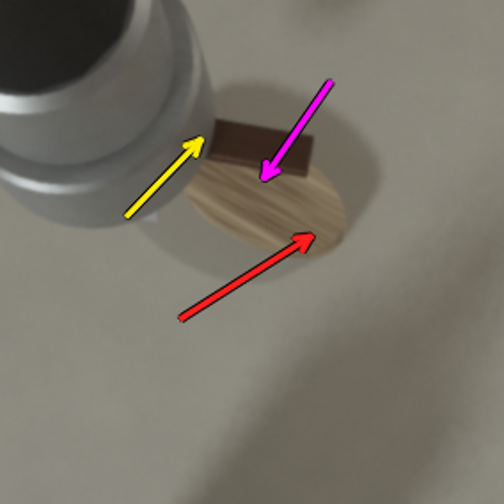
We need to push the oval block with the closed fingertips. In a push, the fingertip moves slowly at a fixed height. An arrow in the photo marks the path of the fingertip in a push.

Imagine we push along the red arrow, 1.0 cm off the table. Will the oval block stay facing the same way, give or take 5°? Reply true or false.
false
